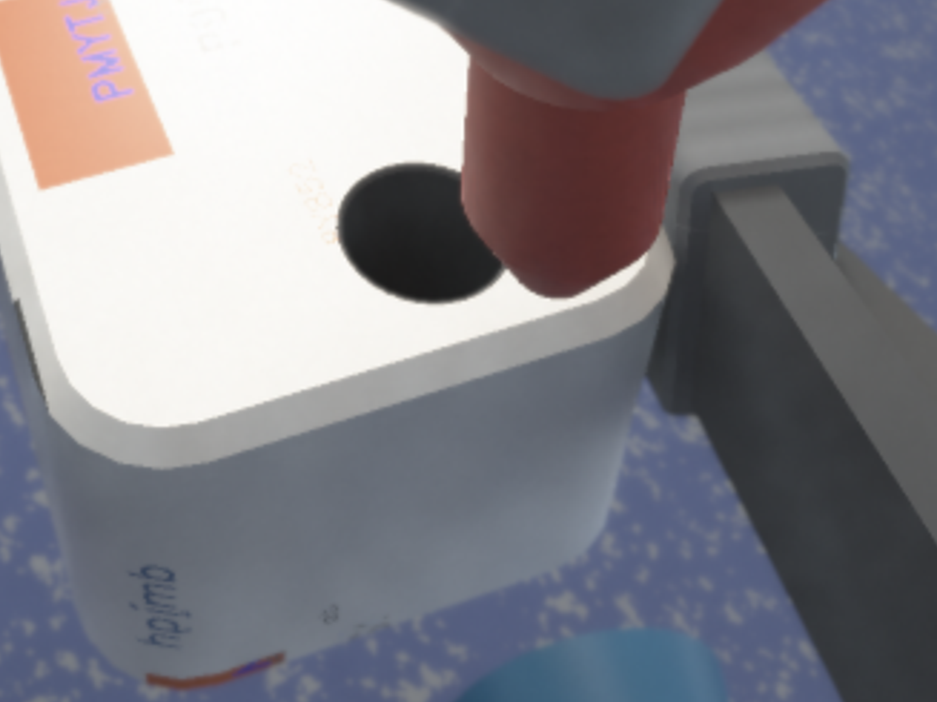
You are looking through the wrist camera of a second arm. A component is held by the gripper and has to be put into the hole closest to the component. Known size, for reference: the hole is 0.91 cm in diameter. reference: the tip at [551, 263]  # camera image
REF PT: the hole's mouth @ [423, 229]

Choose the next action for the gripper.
Tilt the component's rear end 2° right, pivoting on its tip. Shift the component 0.0065 m left and 0.0071 m farther from the camera. Then push it straight in.

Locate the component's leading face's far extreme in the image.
[554, 230]

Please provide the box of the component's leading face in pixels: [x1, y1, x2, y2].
[508, 229, 595, 299]

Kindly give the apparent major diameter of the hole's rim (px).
167

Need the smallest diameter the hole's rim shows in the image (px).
130

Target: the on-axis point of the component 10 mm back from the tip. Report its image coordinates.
[569, 120]

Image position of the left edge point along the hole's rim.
[343, 213]

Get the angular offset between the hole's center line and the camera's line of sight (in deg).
38

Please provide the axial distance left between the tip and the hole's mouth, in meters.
0.0084

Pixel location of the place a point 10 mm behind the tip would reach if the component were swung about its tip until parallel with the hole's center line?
[577, 120]

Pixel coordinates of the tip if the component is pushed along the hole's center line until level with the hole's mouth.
[533, 366]
